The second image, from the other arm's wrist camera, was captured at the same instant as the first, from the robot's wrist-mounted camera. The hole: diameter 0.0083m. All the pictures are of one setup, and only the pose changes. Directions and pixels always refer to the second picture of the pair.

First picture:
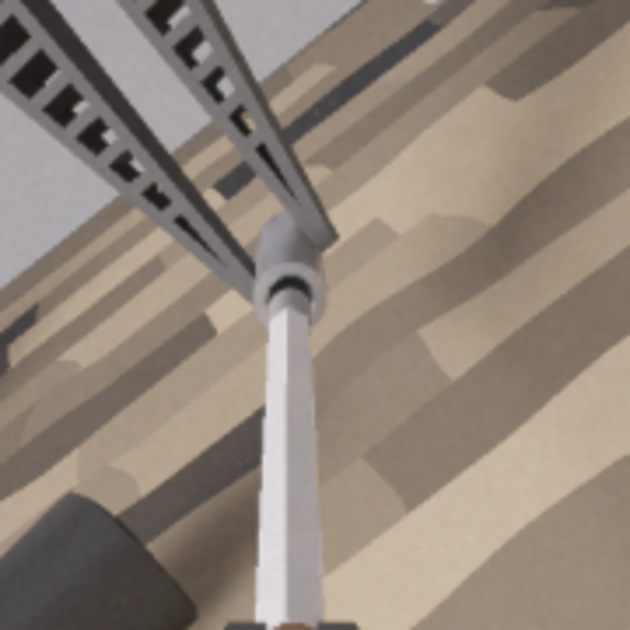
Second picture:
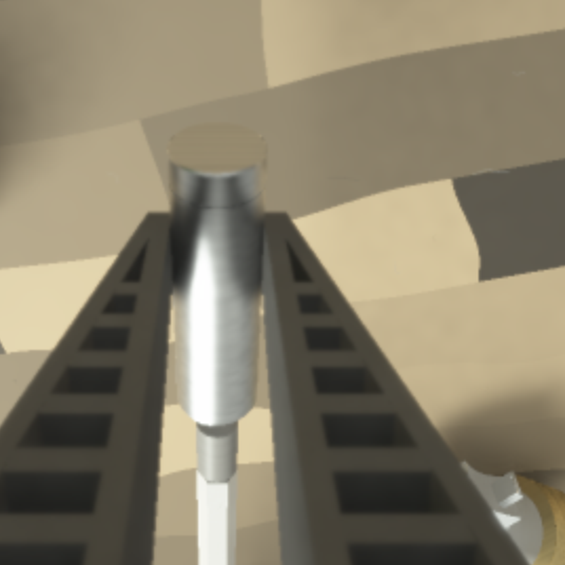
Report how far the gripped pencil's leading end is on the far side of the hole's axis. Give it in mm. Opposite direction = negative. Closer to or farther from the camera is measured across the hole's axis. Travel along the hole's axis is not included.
0
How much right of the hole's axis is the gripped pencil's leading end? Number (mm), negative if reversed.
0

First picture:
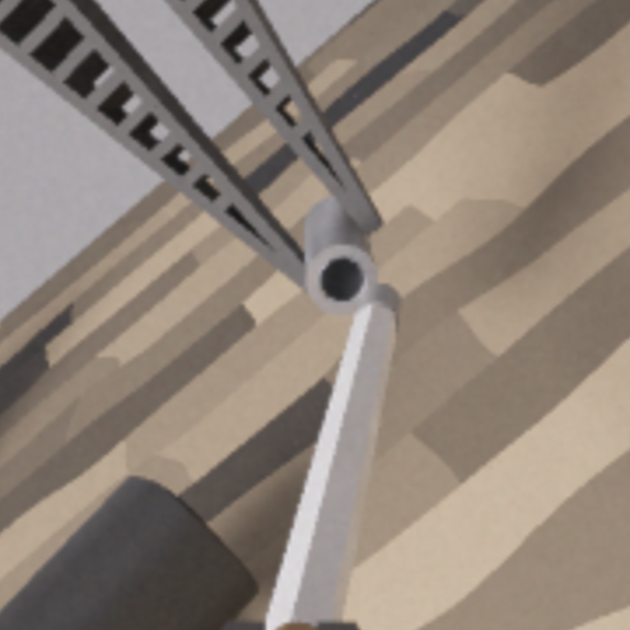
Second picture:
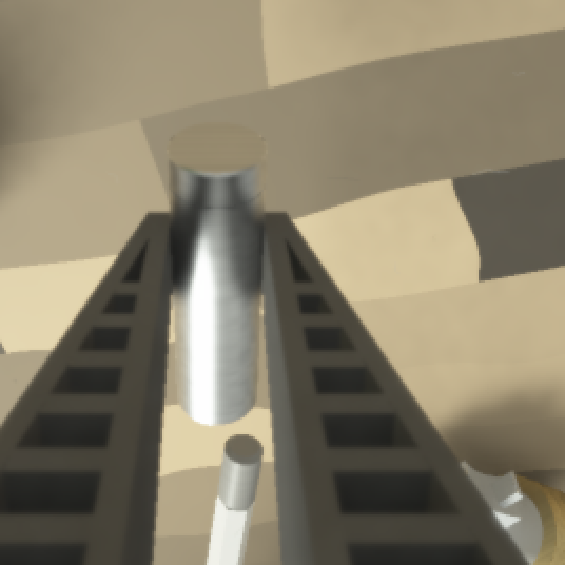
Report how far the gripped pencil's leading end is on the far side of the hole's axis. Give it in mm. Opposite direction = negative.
4
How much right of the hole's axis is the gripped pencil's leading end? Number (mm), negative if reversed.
5

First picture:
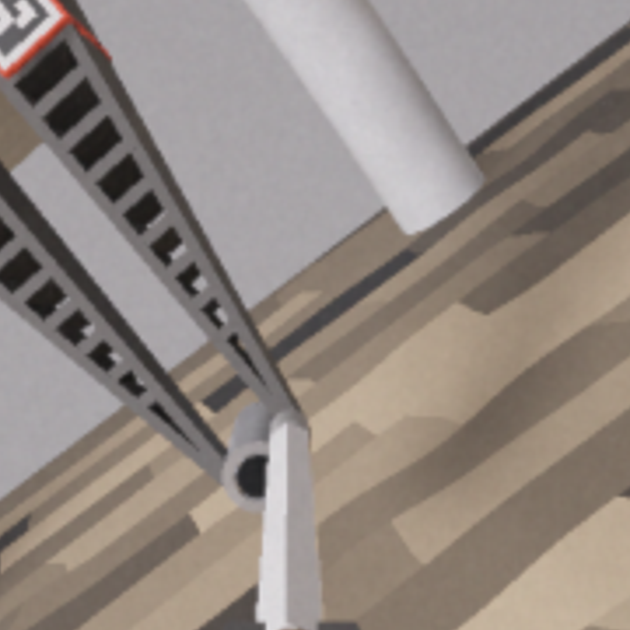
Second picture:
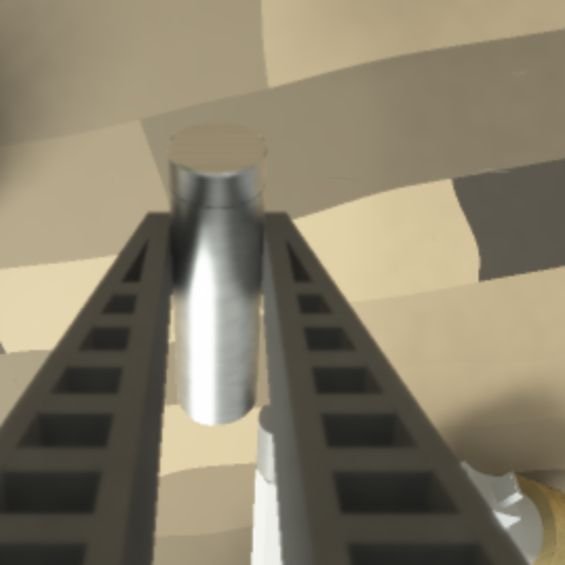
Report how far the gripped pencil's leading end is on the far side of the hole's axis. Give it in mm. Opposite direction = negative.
-3
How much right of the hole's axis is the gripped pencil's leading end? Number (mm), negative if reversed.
11

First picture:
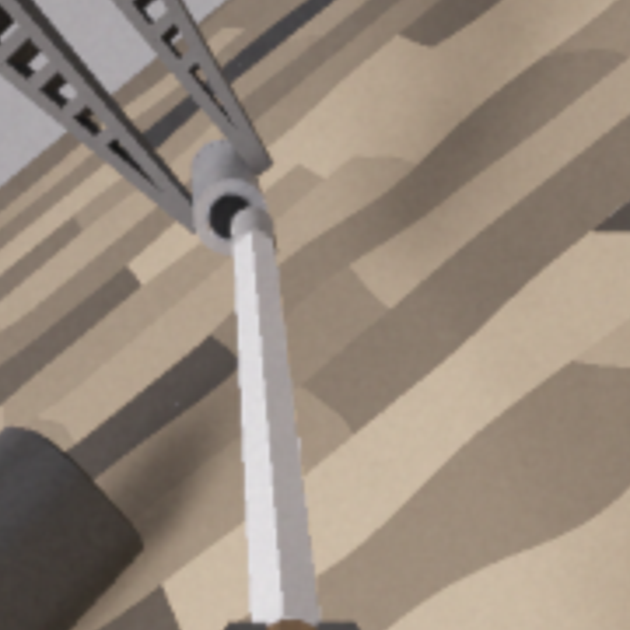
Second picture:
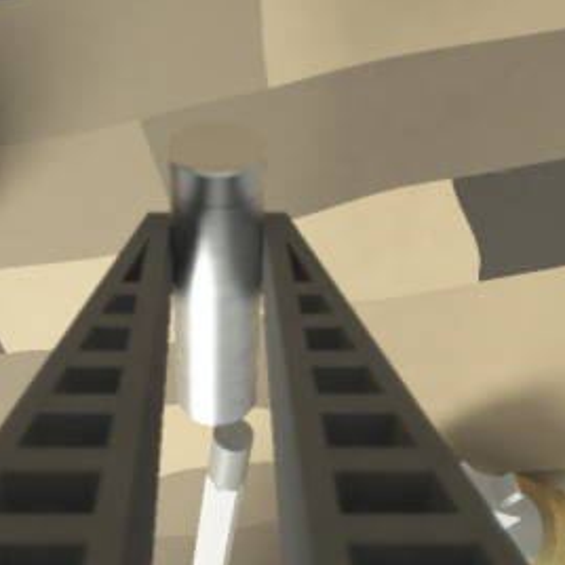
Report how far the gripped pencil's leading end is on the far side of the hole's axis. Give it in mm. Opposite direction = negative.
2
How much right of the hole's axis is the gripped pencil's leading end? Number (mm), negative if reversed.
3
